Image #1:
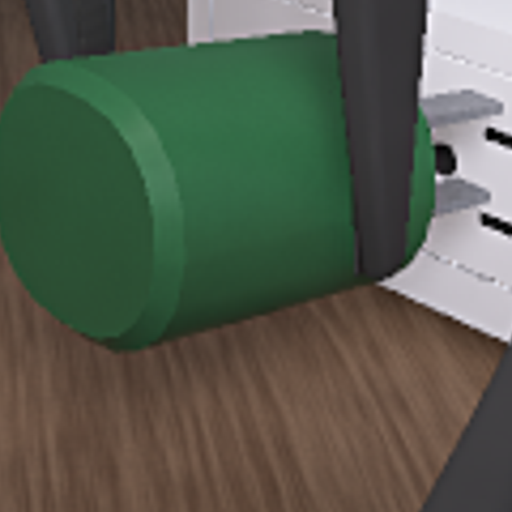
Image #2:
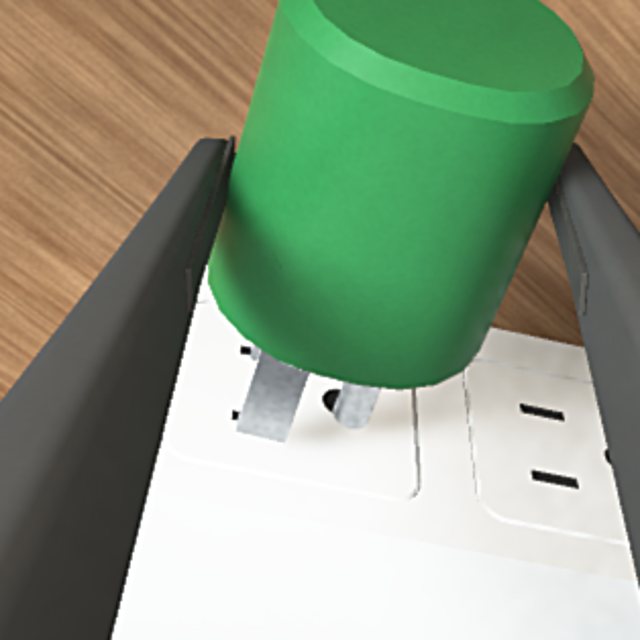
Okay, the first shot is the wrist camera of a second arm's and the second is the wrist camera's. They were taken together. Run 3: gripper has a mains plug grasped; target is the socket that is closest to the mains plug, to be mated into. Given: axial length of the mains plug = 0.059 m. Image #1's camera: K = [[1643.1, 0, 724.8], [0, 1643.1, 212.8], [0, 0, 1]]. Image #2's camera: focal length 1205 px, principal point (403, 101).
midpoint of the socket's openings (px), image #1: (473, 171)
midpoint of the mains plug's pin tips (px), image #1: (455, 133)
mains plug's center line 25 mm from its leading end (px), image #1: (312, 162)
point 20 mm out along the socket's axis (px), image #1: (365, 204)
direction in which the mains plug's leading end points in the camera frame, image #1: [0.58, -0.18, 0.79]
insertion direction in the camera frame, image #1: [0.59, -0.23, 0.77]
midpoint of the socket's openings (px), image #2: (297, 393)
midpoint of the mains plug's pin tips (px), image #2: (305, 407)
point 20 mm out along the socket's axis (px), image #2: (337, 277)
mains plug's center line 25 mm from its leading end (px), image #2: (358, 259)
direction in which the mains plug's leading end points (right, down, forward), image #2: [-0.29, 0.82, 0.50]
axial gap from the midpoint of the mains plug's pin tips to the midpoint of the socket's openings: 4 mm
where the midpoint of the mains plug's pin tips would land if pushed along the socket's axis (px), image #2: (298, 427)
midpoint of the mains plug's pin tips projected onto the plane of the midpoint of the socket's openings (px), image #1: (474, 128)
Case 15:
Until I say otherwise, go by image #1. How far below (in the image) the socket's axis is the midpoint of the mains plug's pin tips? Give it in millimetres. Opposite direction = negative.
-6
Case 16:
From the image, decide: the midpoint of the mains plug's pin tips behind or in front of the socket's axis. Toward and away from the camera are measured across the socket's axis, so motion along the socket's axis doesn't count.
in front
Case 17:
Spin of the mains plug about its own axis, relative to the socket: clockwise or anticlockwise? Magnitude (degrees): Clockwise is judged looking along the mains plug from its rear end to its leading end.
3° clockwise
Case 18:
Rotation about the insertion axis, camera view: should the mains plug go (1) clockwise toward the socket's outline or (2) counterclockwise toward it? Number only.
2
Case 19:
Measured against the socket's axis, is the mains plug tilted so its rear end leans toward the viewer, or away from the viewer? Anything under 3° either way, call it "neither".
neither
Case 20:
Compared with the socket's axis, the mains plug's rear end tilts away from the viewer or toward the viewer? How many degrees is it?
1° toward
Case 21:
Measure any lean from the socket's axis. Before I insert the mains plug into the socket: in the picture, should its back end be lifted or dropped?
Dropped
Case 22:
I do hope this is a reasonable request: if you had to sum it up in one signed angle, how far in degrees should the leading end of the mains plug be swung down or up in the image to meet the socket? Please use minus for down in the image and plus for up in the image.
+3°
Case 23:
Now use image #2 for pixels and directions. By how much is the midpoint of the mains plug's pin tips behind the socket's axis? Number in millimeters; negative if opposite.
-6
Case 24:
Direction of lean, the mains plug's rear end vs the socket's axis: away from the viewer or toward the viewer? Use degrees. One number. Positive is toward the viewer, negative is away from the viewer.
+3
